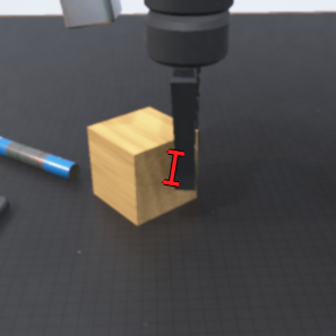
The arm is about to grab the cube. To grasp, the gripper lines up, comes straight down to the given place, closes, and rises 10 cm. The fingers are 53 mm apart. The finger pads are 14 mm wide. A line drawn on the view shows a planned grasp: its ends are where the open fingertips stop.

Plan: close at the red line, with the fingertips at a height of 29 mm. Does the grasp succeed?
No
